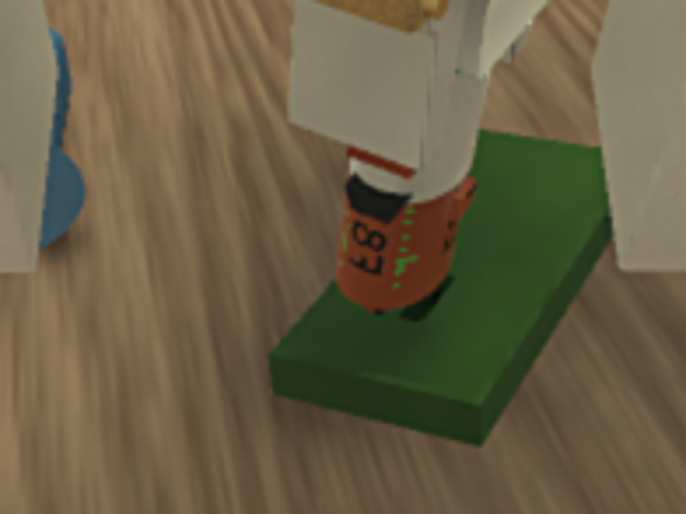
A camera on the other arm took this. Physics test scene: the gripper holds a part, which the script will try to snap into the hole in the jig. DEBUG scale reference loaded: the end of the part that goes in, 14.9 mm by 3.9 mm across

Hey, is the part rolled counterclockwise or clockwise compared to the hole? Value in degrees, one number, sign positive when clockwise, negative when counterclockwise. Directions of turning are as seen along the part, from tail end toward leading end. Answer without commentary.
0.0
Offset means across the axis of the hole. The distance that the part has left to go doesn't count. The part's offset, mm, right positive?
-6.2 mm
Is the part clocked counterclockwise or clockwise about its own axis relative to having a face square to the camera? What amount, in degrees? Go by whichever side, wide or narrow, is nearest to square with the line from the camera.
18.8° clockwise
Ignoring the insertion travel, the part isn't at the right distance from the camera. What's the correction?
Move it farther from the camera.
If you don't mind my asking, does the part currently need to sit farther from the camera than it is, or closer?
farther
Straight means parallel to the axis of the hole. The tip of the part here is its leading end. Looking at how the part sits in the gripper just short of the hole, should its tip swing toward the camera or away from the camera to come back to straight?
Its tip should swing 7.4° toward the camera.
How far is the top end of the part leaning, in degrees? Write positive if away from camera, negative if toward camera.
-7.4°
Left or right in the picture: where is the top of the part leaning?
Right
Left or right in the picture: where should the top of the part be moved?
Left
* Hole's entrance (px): (427, 296)
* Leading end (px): (389, 290)
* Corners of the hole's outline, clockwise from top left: (433, 270), (457, 275), (421, 323), (396, 318)
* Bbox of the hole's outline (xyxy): [396, 270, 457, 323]
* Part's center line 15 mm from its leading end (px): (402, 216)
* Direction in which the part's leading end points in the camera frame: [-0.10, 0.75, 0.65]
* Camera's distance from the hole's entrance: 24.2 cm
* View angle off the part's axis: 50.1°
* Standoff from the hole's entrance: 9.0 mm
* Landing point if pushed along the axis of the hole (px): (392, 336)
